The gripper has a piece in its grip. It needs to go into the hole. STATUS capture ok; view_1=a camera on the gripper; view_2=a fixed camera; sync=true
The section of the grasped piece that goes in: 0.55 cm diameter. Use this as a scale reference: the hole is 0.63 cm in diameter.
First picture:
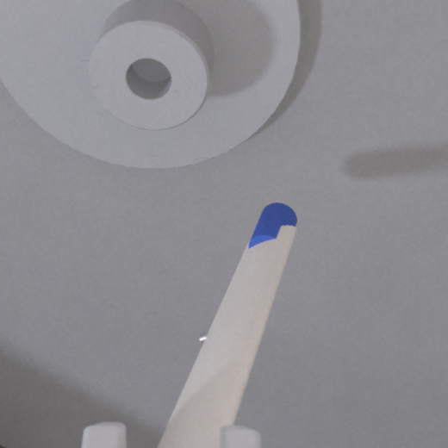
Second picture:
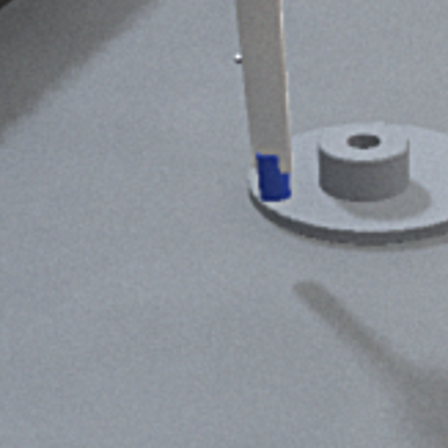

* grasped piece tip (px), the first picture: x=279, y=216
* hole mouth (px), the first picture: x=148, y=79
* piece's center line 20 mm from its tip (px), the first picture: x=245, y=306
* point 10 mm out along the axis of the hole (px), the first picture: x=137, y=118
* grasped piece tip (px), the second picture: x=275, y=198
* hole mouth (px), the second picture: x=363, y=141
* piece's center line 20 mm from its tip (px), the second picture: x=265, y=85
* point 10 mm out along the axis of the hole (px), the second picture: x=363, y=90
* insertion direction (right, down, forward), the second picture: [0.02, 0.95, 0.32]
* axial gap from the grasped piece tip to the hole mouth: 1 mm
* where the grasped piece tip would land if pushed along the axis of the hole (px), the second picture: x=275, y=201
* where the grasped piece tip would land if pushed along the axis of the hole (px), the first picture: x=279, y=213
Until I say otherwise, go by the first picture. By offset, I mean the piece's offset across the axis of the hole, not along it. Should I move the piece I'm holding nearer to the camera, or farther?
I should move it nearer.
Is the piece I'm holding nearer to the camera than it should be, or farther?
It's farther than it should be.
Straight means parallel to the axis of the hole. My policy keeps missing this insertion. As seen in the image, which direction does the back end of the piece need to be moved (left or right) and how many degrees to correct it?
Right, 12 degrees
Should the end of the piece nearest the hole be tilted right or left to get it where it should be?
left
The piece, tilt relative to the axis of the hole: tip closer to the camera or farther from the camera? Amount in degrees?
2° closer
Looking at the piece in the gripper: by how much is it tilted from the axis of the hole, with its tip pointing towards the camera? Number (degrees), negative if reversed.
2
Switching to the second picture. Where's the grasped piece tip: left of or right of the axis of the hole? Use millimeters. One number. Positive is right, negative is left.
-16
